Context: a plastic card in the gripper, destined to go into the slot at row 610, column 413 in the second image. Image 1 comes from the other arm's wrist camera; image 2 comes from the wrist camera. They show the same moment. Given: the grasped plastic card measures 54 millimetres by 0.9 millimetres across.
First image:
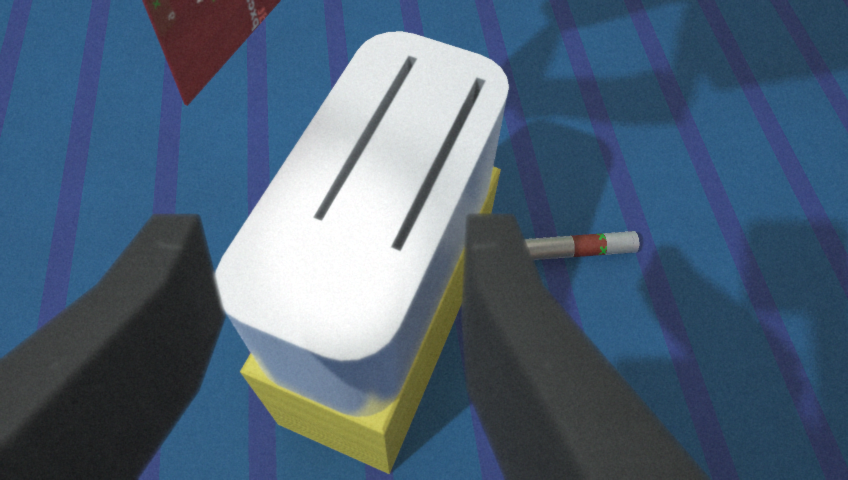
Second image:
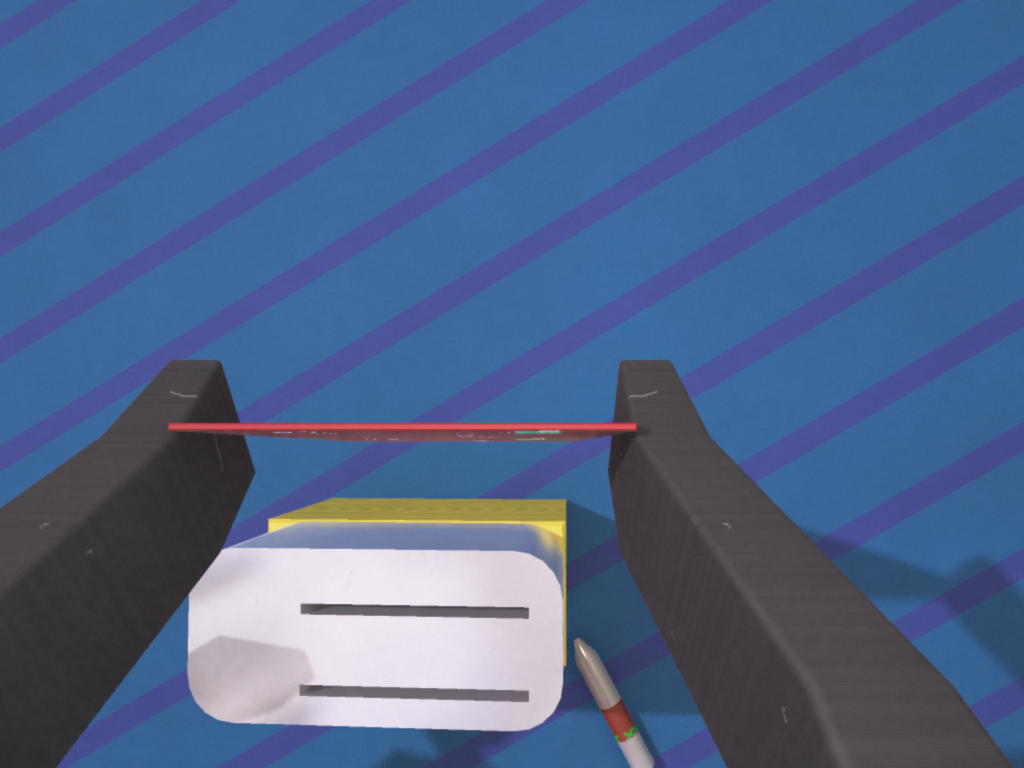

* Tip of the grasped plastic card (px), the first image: [245, 39]
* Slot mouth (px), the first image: [368, 131]
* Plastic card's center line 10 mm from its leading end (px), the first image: [236, 6]
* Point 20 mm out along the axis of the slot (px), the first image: [364, 73]
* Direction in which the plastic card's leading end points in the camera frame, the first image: [-0.01, 0.56, 0.83]
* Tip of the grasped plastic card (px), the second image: [462, 439]
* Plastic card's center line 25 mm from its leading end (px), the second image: [452, 437]
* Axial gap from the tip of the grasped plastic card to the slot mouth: 3.6 mm
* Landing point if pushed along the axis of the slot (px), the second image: [464, 439]
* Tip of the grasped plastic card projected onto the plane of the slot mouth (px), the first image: [248, 49]
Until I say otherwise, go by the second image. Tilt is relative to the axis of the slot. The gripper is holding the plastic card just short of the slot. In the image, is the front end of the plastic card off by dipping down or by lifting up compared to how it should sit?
down
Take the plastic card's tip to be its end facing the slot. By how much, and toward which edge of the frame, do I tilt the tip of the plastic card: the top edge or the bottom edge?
3° toward the top edge
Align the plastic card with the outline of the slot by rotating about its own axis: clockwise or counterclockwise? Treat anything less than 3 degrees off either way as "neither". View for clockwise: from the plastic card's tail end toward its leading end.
neither
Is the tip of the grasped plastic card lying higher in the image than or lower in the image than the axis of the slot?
Higher
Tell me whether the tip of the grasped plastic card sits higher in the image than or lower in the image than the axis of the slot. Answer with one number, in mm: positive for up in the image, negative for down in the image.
41.4
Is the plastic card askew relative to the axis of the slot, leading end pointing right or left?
Left
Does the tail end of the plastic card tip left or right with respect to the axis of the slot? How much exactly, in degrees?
4 degrees right
